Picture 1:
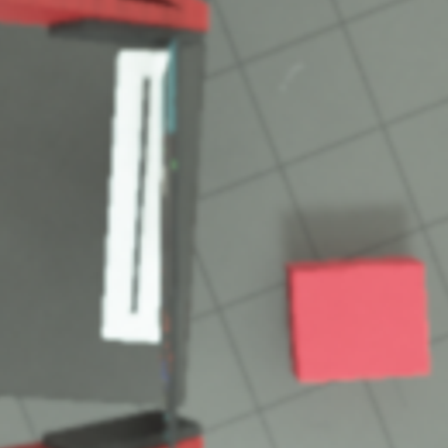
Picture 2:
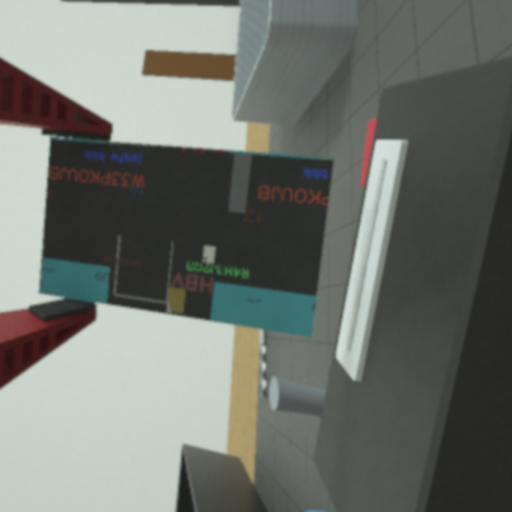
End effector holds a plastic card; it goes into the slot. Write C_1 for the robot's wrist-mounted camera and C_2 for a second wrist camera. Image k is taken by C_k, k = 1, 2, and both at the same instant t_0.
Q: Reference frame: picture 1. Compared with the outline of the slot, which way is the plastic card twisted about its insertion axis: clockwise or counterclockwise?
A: It's twisted counterclockwise.

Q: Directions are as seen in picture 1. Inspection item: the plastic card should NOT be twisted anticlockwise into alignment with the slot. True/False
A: True

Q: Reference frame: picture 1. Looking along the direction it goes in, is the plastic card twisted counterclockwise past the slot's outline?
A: Yes.

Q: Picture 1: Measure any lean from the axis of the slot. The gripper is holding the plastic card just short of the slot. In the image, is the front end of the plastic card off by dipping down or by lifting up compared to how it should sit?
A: down

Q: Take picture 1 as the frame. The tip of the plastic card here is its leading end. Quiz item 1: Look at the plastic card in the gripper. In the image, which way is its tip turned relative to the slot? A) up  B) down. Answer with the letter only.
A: B

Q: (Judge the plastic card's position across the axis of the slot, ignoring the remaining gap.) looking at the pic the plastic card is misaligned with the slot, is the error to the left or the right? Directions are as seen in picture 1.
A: to the right
